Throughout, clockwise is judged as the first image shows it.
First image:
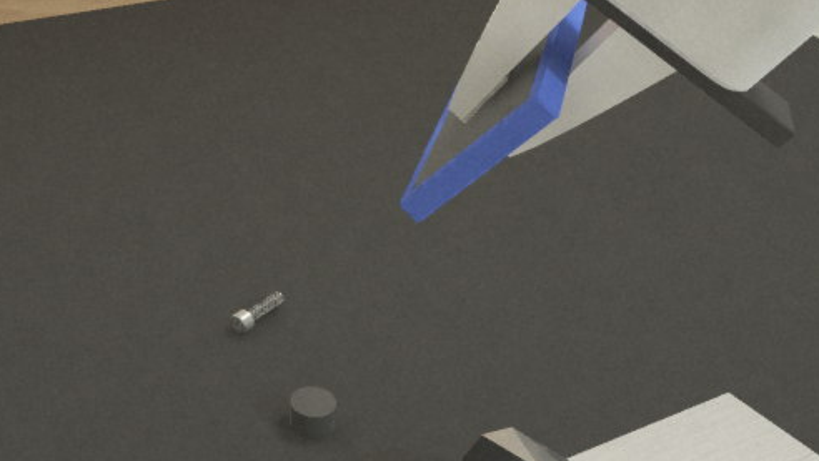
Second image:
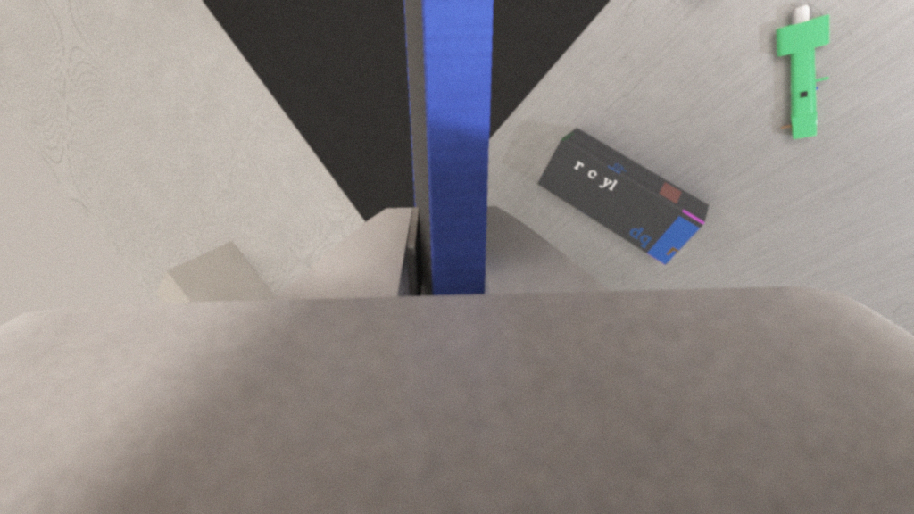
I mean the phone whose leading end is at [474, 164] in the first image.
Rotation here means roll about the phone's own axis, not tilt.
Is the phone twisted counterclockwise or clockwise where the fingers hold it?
Clockwise
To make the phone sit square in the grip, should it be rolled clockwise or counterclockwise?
Counterclockwise
